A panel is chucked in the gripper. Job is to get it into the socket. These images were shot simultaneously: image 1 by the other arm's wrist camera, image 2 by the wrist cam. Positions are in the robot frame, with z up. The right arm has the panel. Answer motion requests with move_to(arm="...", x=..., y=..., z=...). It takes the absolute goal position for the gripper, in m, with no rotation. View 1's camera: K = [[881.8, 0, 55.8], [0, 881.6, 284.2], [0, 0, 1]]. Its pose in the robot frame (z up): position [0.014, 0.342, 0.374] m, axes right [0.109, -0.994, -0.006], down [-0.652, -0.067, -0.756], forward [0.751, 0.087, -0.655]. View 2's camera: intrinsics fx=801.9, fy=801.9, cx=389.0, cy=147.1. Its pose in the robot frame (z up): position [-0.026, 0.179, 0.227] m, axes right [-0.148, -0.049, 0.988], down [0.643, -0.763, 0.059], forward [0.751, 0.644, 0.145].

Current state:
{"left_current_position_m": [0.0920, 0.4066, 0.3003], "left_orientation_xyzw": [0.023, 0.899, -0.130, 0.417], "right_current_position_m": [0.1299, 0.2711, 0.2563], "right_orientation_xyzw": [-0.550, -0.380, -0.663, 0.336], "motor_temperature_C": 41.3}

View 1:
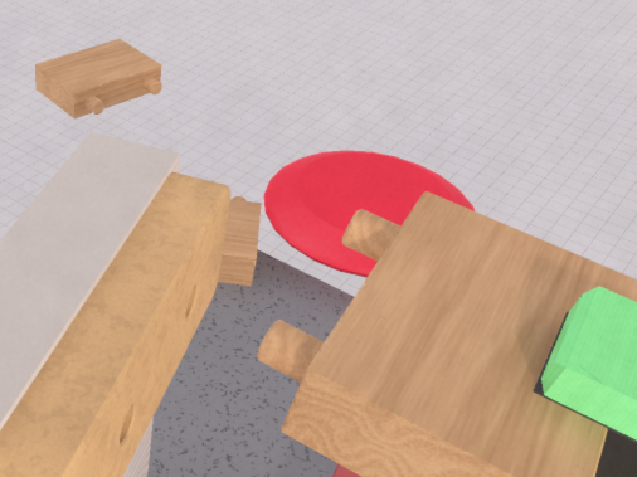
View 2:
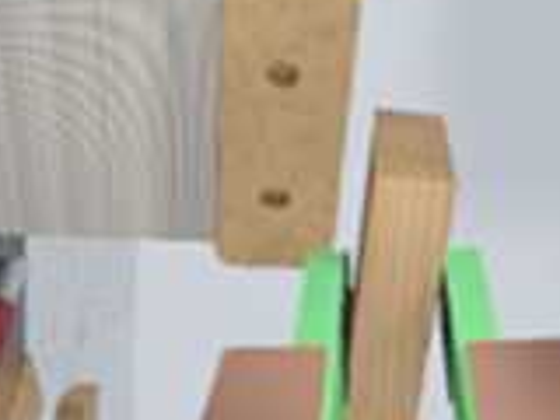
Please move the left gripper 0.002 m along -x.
move_to(arm="left", x=0.0900, y=0.4066, z=0.3003)
